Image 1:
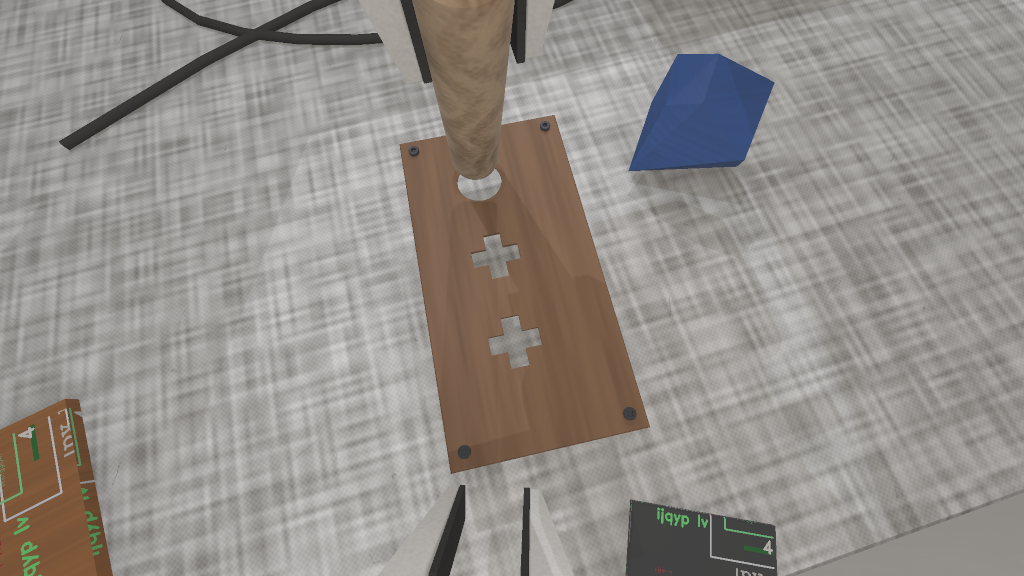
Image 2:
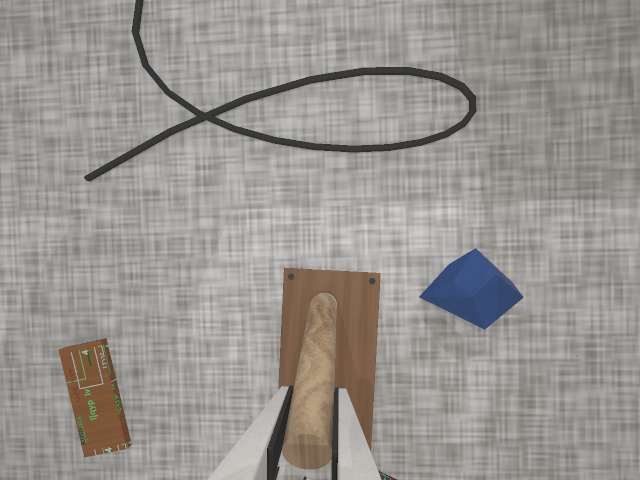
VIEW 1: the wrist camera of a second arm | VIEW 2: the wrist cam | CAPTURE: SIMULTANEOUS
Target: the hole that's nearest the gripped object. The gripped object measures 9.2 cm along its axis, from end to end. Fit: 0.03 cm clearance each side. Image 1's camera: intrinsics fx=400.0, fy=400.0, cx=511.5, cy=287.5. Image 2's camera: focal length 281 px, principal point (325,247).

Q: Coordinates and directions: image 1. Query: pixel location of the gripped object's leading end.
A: (474,157)

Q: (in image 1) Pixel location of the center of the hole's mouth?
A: (479,180)

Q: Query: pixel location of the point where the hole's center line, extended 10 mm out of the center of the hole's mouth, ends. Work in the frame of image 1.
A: (476,164)

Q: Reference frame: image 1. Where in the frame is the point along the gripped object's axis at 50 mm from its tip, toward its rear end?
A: (470,91)

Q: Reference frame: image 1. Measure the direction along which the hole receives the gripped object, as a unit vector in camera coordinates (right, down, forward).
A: [0.01, 0.31, 0.95]

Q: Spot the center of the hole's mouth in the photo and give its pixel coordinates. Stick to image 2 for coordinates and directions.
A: (324,305)

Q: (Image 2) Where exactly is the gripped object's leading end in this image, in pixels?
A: (323,305)

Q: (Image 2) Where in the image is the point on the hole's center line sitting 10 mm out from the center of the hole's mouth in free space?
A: (323,309)

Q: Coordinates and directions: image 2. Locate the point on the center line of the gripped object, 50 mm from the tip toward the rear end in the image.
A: (317,361)

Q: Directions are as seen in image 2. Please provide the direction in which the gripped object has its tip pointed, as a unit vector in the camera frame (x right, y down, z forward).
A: [0.05, -0.34, 0.94]

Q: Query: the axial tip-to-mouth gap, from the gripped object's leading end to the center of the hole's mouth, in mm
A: 11.2 mm

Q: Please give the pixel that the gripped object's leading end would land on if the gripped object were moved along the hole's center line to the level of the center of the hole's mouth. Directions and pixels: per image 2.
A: (324,301)

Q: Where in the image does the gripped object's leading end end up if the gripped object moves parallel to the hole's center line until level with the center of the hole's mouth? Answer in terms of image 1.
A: (477,174)

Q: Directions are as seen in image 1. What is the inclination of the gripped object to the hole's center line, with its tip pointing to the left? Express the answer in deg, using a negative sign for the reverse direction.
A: +2

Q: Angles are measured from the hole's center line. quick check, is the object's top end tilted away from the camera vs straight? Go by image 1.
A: no

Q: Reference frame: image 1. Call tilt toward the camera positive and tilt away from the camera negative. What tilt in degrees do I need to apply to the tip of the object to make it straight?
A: +18°

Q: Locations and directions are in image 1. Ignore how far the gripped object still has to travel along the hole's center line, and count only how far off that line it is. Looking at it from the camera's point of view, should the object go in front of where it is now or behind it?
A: front

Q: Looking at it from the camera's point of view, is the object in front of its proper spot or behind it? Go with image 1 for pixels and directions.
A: behind
